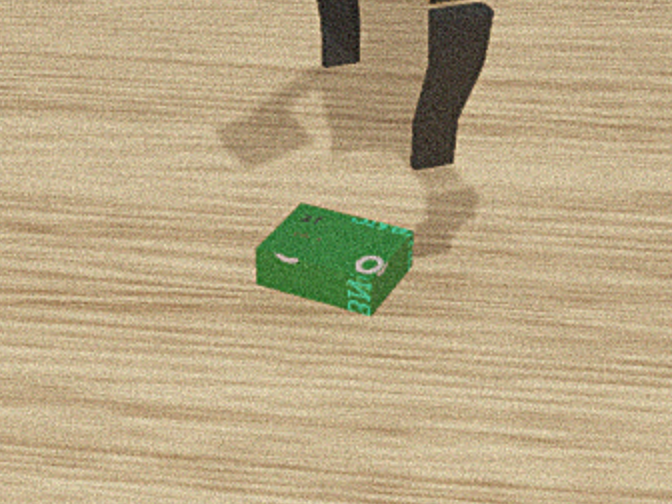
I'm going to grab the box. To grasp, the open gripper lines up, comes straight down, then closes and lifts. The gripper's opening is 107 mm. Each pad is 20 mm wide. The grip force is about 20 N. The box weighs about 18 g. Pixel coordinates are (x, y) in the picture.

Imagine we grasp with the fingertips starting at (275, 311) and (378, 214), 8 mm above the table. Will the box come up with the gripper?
Yes.
